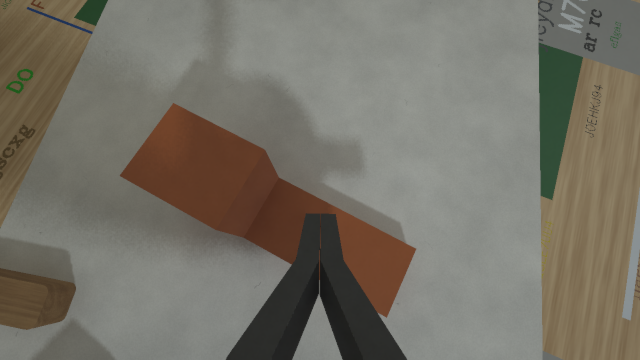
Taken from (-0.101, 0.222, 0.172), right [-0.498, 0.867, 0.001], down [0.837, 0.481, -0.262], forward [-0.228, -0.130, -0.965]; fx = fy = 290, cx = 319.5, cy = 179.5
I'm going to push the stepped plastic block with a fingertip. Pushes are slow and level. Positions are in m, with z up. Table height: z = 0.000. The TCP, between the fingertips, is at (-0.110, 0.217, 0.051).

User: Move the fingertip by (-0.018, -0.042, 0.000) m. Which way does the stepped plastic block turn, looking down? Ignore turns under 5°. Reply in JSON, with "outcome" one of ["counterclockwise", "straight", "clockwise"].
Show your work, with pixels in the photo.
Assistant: The push goes from (320, 231) to (259, 147).
In the photo, it goes mostly up.
The center of mass is at (254, 201). Projected to the push's height, it's at (239, 188).
The push's line passes right of the center of mass.
Pushing up, right of the center of mass, turns it counterclockwise.
Answer: {"outcome": "counterclockwise"}

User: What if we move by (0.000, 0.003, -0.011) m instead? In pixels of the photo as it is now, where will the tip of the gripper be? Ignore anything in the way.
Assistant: (326, 236)

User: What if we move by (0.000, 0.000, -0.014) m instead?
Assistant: (320, 234)

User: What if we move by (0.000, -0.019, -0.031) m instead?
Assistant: (289, 218)
